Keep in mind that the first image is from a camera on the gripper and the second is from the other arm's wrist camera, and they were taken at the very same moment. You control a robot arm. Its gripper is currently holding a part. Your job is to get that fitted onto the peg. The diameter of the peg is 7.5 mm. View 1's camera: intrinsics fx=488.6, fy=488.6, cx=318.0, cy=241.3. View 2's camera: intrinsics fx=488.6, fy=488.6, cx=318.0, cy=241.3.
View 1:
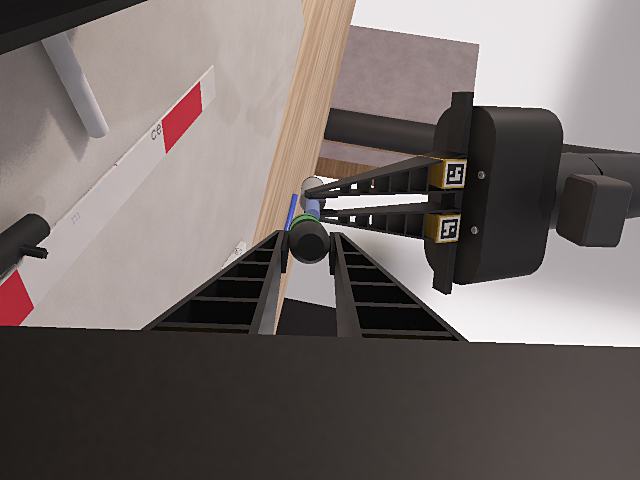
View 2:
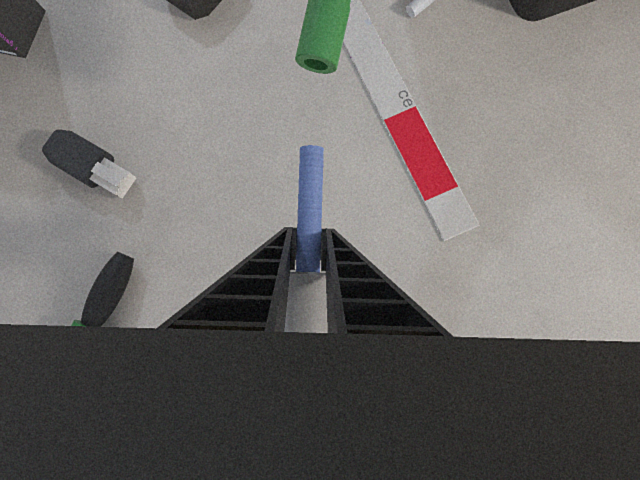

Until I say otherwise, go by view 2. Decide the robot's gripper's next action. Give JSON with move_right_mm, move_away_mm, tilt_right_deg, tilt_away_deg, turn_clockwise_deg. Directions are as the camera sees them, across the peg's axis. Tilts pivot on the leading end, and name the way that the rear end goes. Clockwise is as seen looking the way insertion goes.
{"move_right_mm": -0.5, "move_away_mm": -3.2, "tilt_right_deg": -11, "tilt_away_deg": 2, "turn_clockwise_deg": 0}
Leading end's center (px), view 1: [305, 228]
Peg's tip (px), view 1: [312, 216]
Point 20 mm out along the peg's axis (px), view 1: [312, 225]
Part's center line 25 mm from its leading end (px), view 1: [306, 232]
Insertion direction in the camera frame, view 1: [-0.01, -0.27, 0.96]
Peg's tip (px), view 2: [311, 148]
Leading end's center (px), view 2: [315, 64]
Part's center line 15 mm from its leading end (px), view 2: [325, 20]
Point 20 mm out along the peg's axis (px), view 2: [313, 85]
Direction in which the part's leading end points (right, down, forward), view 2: [-0.22, 0.98, -0.04]
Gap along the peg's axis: 28.4 mm
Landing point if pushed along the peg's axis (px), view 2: [313, 151]
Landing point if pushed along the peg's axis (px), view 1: [306, 215]
